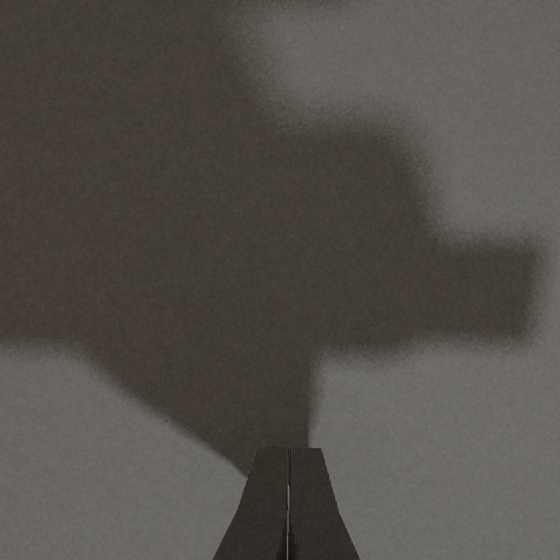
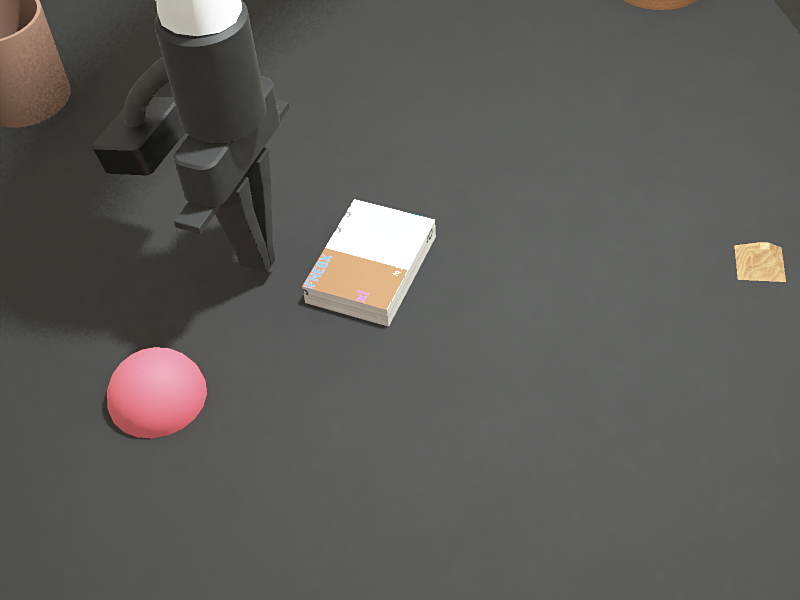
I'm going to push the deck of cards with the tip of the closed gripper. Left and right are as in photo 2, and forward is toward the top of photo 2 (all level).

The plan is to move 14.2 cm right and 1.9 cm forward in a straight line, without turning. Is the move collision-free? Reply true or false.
false
